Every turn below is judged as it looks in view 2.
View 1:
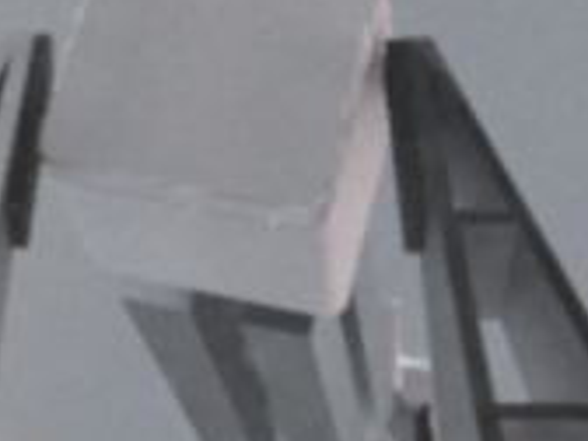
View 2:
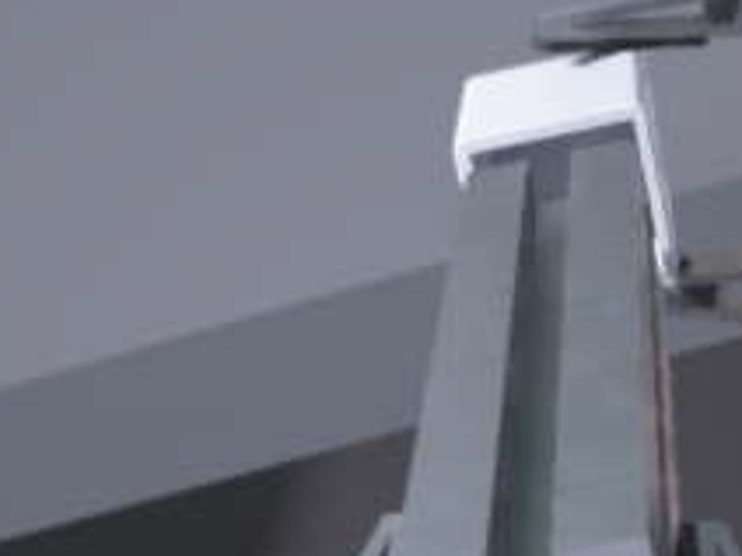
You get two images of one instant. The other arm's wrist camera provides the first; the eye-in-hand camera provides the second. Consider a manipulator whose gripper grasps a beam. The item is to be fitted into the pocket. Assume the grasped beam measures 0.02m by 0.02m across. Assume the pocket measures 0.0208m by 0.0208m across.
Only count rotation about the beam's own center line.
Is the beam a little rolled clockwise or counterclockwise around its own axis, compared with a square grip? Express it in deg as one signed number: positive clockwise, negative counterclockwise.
-14
